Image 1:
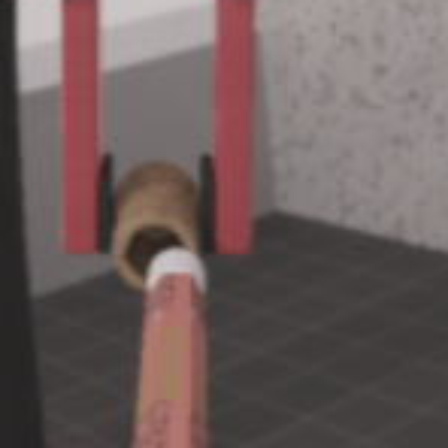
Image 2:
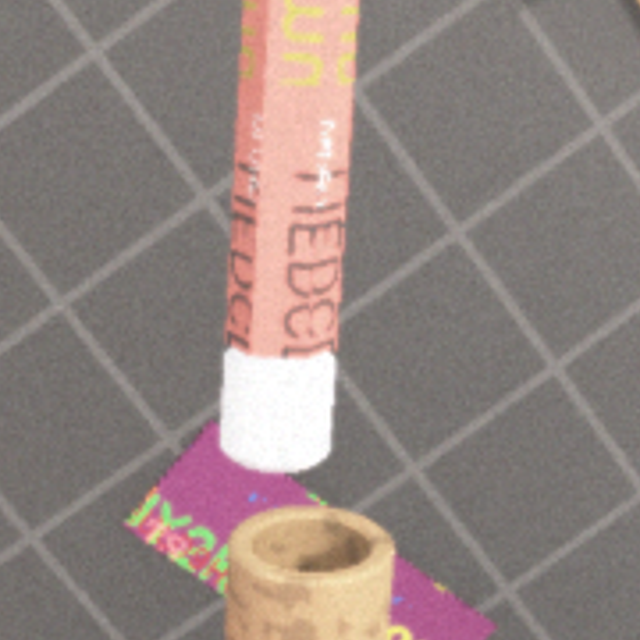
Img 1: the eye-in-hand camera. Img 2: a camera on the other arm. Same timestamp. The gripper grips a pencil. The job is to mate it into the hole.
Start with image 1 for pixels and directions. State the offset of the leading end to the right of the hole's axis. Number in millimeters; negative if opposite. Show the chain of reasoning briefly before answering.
Leading end at x=176, y=273, hole at x=155, y=254
Gap along the axis ≈ 7.2 mm
Pushed straight in, it lands at x=176, y=262
Its miss has a component of 20.4 px to the right
Scale that way ≈ 5.74 px/mm
Offset = 20.4 / 5.74 = 3.6 mm
So: 3.6
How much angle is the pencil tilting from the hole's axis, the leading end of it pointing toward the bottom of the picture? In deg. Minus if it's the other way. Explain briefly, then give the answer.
Leading end at x=176, y=273
50 mm back along its center line: x=172, y=404
If it were straight, that would be at x=180, y=370
The difference has a component of 34.6 px toward the bottom of the picture
At about 6.82 px/mm, that's 34.6 / 6.82 = 5.1 mm
Its rear end leans asin(5.1 / 50) = 6° that way, so its leading end points toward the top of the picture
So: -6
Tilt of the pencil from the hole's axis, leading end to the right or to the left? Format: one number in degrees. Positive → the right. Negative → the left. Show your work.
Leading end at x=176, y=273
50 mm back along its center line: x=172, y=404
If it were straight, that would be at x=180, y=370
The difference has a component of 7.6 px to the left
At about 7.36 px/mm, that's 7.6 / 7.36 = 1.0 mm
Its rear end leans asin(1.0 / 50) = 1° that way, so its leading end points to the right
So: 1
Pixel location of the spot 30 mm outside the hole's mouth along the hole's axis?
x=155, y=303
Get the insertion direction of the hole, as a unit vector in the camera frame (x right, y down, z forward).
[0.03, -0.05, 1.00]
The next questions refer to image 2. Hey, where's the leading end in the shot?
x=273, y=457
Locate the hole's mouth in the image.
x=311, y=541
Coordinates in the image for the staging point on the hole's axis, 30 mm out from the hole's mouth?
x=326, y=208
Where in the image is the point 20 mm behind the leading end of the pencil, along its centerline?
x=287, y=228
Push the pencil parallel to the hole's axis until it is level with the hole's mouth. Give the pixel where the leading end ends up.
x=270, y=531
